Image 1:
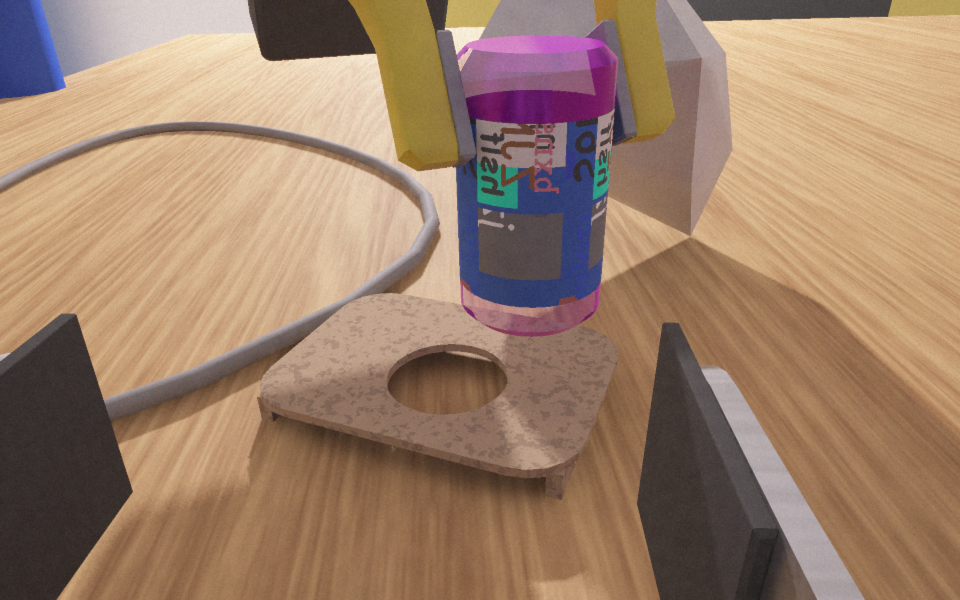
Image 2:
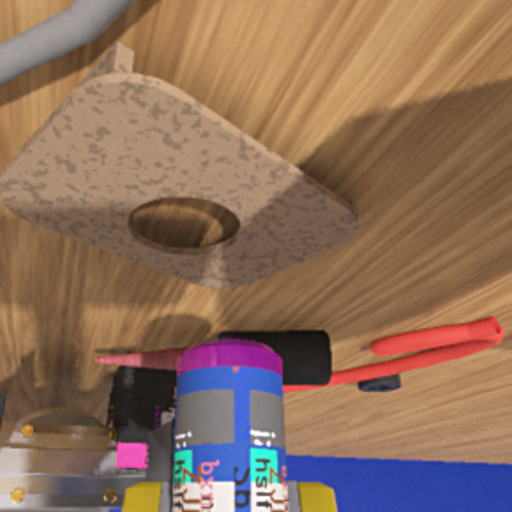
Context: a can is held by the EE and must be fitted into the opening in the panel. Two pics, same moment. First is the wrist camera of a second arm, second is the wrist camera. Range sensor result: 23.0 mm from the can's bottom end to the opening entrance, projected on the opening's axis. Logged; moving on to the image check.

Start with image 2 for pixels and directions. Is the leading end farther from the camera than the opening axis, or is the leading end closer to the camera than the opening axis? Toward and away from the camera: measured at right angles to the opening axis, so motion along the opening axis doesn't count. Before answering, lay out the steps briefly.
Image 2: leading end at (229, 352), opening at (184, 228)
Image 1: leading end at (529, 307), opening at (447, 376)
Let g be the gap along the axis, d the offset away from image 2's camera, and s the offset to the right in image 2
s ≈ 10.7 mm
In image 2 it looks 28.1 mm out along the axis: 0.86 g + 0.51 d - 0.03 s = 28.1
In image 1 it looks 11.2 mm out along the axis: 0.82 g - 0.55 d + 0.15 s = 11.2
Solving: g = 23.0 mm, d = 16.9 mm
Final answer: Farther

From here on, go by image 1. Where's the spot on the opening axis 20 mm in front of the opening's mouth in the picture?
(443, 290)

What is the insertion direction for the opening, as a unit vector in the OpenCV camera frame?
[0.02, 0.88, 0.47]

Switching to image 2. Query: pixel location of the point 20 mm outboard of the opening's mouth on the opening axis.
(180, 313)

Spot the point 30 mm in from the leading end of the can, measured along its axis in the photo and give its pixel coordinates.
(229, 494)

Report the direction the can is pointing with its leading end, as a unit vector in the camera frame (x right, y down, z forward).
[0.00, -0.89, 0.45]

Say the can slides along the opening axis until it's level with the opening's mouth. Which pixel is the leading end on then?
(229, 264)

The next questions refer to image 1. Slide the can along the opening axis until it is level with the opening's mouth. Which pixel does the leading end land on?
(527, 412)
